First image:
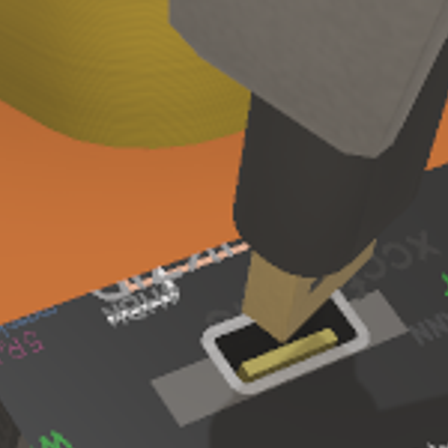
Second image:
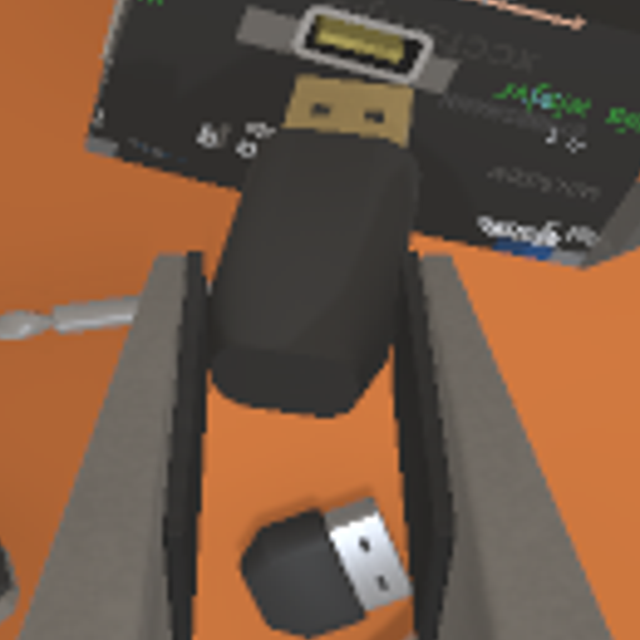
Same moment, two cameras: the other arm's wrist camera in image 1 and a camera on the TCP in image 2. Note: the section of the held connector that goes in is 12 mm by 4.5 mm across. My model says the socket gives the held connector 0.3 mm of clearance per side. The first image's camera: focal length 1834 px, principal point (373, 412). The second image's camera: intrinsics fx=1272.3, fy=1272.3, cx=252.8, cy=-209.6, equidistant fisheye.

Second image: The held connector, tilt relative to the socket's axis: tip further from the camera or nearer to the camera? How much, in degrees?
4° further
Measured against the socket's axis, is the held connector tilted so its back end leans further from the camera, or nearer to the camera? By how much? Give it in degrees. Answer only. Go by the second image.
4° nearer
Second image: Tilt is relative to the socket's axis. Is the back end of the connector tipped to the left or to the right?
left
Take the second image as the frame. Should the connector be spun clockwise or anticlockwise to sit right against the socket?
clockwise
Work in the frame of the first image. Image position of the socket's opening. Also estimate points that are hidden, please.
(287, 338)
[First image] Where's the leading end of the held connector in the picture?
(307, 283)
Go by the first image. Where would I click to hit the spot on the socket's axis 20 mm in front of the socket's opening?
(353, 194)
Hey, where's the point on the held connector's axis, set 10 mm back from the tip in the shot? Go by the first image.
(323, 214)
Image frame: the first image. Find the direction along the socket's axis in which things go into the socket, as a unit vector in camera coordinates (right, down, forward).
[-0.30, 0.53, 0.79]
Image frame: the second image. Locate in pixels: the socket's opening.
(363, 45)
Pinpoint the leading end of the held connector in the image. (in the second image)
(354, 97)
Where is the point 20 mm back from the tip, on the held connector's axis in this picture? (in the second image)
(324, 224)
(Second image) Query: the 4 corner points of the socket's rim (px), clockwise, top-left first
(316, 12), (425, 42), (408, 76), (300, 48)
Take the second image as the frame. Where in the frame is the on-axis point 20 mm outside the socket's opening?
(366, 171)
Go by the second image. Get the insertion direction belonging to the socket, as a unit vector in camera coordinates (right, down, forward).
[0.05, -0.45, 0.89]
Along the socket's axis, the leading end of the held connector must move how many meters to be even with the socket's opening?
0.0089 m
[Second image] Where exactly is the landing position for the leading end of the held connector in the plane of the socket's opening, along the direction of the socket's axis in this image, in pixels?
(354, 44)
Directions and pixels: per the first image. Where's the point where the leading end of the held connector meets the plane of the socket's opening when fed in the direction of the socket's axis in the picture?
(279, 344)
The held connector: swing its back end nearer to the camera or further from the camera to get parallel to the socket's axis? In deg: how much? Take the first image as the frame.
7° further
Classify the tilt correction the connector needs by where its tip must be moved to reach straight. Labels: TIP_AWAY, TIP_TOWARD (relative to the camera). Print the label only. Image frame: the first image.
TIP_TOWARD
